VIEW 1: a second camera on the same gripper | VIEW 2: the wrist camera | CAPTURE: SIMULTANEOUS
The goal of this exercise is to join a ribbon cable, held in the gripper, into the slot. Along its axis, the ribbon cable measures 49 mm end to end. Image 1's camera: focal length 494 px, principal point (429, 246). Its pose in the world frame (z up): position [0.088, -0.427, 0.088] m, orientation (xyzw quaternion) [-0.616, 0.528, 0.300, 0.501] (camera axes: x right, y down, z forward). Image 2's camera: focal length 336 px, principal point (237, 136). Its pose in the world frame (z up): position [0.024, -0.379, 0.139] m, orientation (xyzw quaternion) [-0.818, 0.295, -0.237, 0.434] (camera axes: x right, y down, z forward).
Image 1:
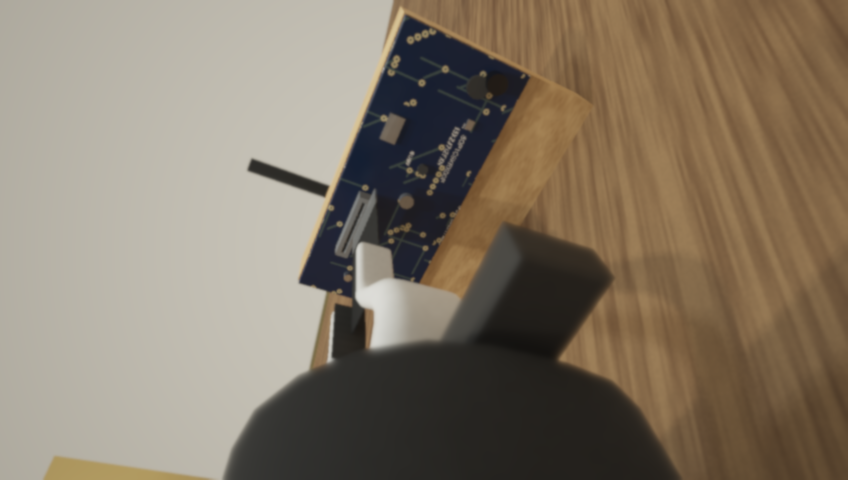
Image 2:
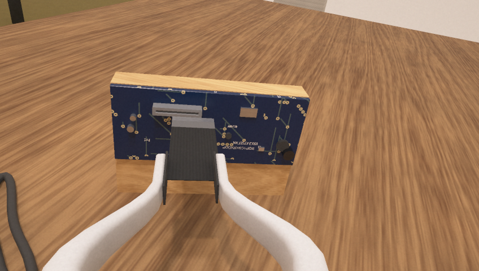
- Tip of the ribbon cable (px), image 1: (364, 214)
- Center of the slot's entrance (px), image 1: (353, 228)
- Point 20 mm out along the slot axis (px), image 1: (352, 260)
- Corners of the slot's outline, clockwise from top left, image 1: (362, 203), (365, 204), (344, 252), (341, 252)
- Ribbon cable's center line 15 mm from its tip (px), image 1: (364, 237)
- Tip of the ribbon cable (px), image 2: (193, 117)
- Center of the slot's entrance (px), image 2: (177, 112)
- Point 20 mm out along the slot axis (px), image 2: (176, 133)
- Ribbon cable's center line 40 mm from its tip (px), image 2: (194, 166)
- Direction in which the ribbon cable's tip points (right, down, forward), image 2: [-0.12, -0.53, 0.84]
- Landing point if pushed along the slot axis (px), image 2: (193, 115)
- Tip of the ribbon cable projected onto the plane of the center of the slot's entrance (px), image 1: (364, 210)
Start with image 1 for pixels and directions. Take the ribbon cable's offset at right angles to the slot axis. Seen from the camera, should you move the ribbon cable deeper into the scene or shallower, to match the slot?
Deeper
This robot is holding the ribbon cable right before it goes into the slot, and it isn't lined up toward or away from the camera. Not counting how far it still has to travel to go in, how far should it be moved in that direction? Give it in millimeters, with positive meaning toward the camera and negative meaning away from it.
-7 mm
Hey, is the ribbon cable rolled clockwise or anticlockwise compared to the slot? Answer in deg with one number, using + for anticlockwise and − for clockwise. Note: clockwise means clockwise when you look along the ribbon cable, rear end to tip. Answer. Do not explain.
0.3
